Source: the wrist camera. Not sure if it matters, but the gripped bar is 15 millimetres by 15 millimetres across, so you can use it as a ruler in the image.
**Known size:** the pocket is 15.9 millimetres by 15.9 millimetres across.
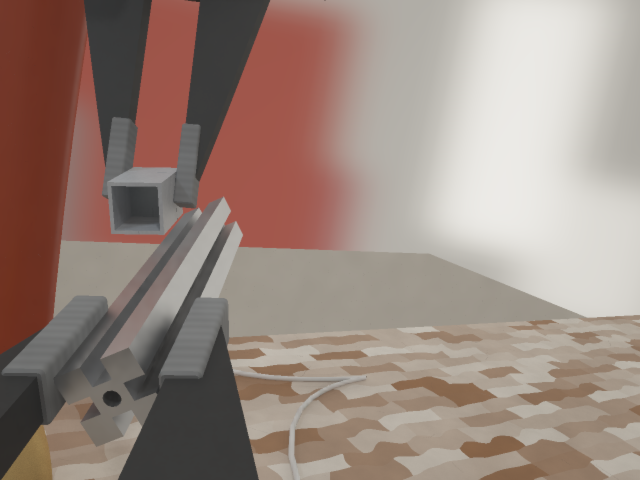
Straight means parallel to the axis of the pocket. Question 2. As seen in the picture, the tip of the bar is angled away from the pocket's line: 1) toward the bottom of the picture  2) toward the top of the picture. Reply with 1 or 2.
2

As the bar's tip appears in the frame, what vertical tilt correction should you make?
Tip tilted down

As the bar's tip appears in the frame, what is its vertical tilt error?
Tip tilted up

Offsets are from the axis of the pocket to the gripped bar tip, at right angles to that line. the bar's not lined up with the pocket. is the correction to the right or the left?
to the left

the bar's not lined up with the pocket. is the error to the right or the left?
to the right

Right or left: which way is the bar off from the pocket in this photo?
It's off to the right.

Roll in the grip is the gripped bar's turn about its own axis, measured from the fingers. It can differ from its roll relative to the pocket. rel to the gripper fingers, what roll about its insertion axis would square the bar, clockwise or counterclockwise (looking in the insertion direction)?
clockwise

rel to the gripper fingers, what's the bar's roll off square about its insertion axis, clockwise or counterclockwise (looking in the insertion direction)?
counterclockwise

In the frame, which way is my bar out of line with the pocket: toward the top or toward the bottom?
bottom

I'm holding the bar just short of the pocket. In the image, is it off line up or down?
down

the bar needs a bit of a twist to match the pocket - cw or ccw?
cw

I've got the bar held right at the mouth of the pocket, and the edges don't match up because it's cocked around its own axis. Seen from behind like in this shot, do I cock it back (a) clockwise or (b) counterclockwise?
a
